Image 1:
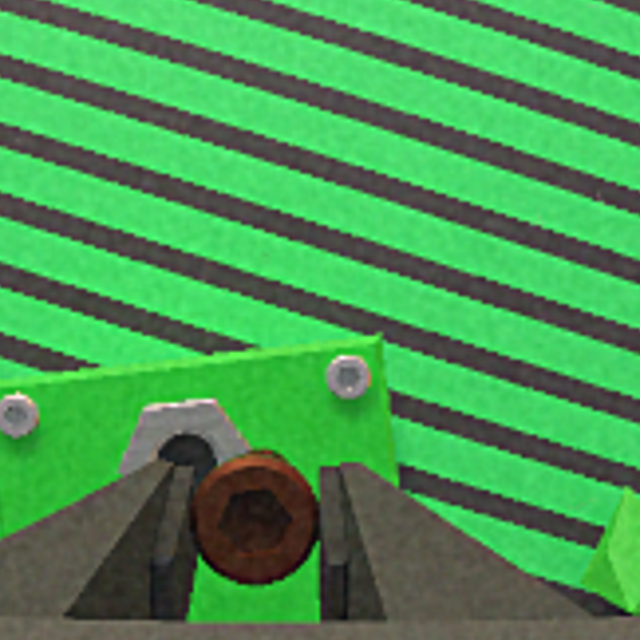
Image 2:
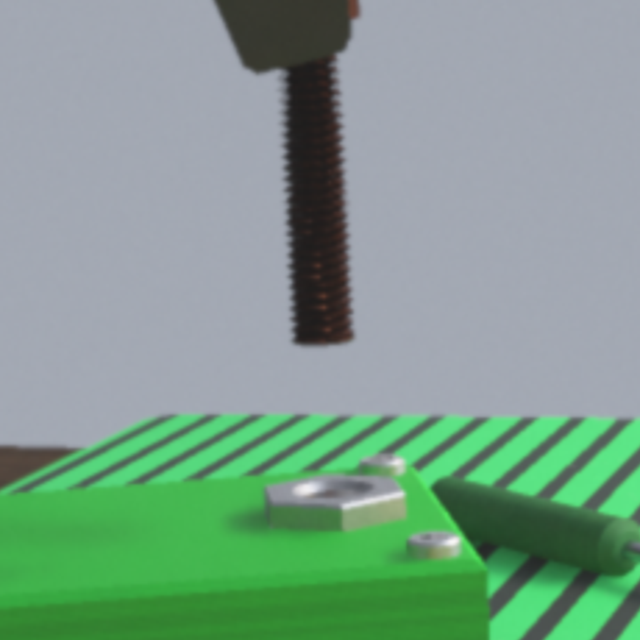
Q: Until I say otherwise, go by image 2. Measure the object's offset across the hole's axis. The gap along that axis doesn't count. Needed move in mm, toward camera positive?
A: -11.1 mm
